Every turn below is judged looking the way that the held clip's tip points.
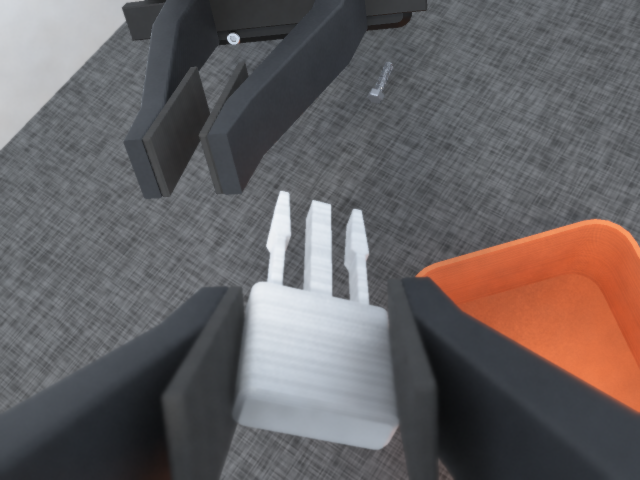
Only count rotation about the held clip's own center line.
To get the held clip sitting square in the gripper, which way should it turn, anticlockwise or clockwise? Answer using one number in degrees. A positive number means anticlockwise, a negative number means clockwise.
20
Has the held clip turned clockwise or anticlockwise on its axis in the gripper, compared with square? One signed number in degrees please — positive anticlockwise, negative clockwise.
-20
